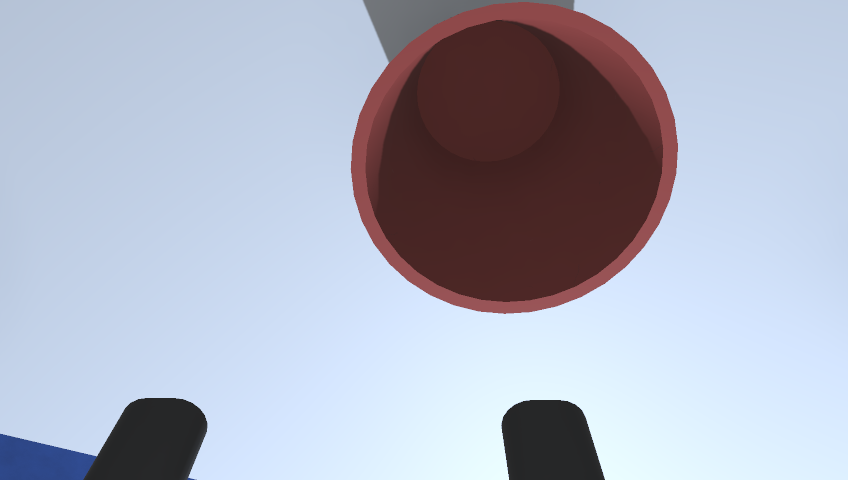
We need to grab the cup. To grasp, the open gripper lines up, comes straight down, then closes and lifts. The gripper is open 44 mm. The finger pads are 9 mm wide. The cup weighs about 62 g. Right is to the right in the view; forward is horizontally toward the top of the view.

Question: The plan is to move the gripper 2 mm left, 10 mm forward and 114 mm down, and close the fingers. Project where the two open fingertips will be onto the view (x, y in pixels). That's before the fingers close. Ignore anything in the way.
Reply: [302, 138] and [459, 138]

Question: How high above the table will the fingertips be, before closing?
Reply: 52 mm

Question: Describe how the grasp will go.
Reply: It's held firmly, and lifts cleanly.
